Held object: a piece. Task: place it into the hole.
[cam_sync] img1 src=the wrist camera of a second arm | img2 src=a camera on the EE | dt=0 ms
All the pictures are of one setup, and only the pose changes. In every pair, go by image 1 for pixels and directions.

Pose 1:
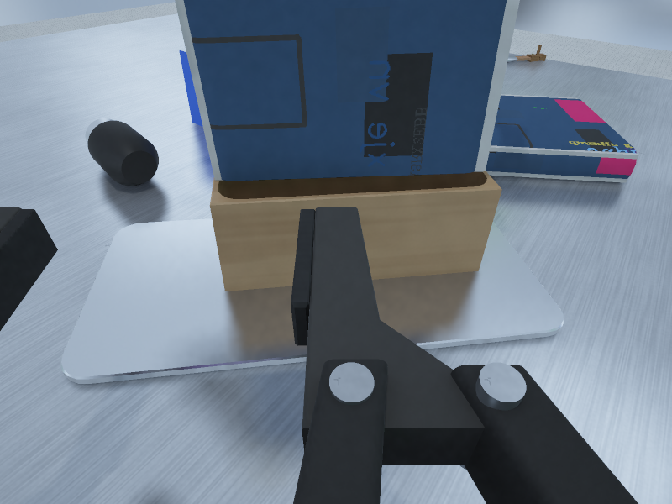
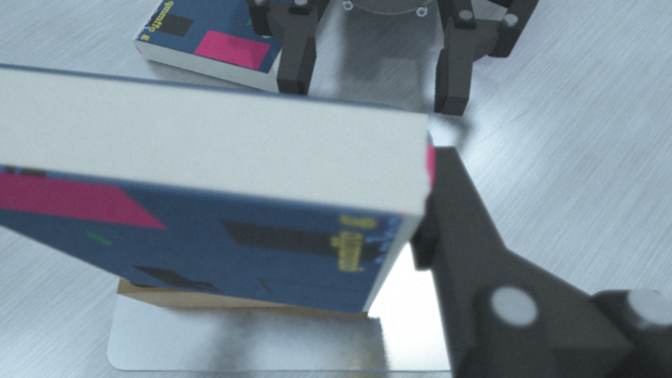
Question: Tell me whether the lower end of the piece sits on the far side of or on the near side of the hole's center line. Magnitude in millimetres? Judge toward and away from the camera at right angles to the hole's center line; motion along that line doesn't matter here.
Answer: Far side, 4 mm
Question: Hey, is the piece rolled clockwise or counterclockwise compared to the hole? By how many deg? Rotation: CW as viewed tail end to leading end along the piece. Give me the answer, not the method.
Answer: Clockwise, 7 degrees
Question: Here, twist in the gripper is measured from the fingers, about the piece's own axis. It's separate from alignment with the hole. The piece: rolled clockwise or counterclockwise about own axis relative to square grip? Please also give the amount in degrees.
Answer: Clockwise, 7 degrees

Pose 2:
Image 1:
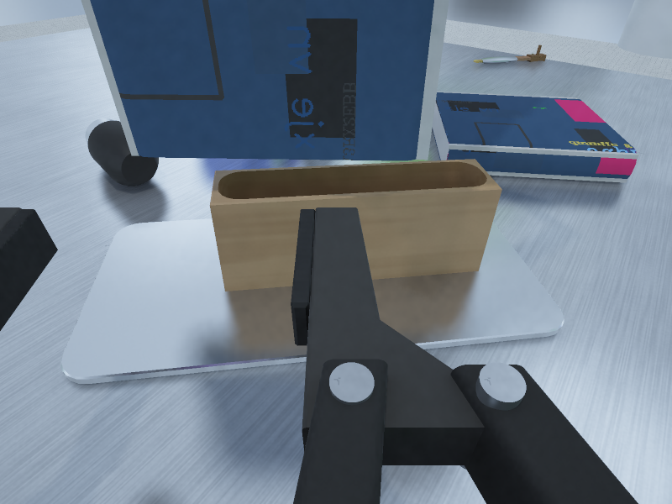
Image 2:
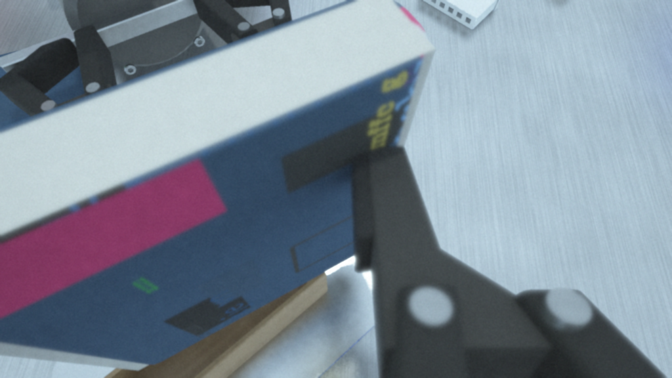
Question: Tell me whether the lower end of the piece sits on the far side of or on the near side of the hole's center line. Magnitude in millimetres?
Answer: Near side, 3 mm
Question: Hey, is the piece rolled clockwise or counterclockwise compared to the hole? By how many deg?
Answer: Clockwise, 11 degrees
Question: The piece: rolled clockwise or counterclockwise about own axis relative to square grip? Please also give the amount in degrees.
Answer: Counterclockwise, 30 degrees

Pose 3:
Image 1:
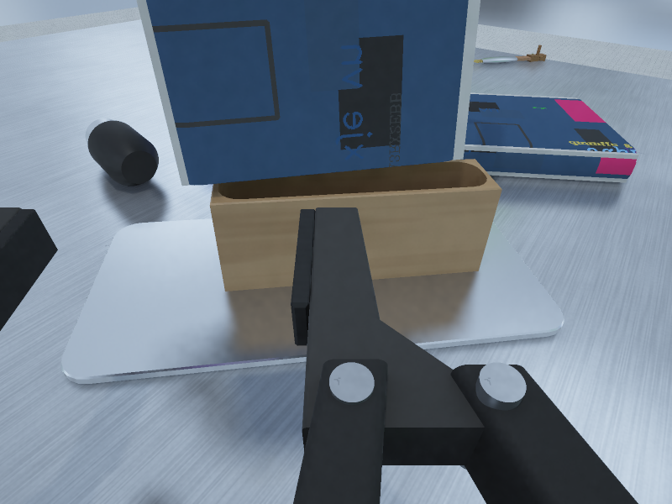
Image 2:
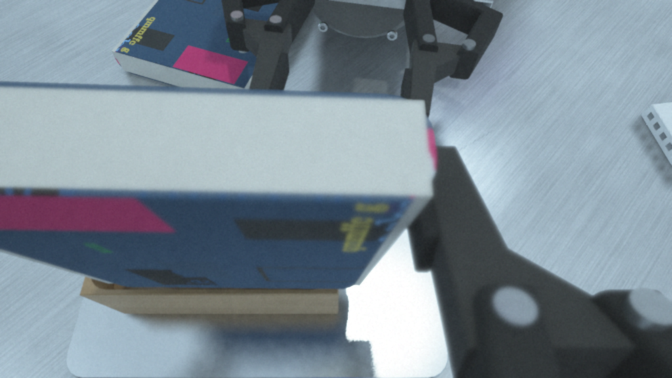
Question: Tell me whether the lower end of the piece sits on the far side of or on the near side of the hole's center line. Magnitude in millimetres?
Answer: Near side, 1 mm
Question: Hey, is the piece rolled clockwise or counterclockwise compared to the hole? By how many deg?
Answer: 0 degrees
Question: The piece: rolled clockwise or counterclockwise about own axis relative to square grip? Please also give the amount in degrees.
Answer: 0 degrees
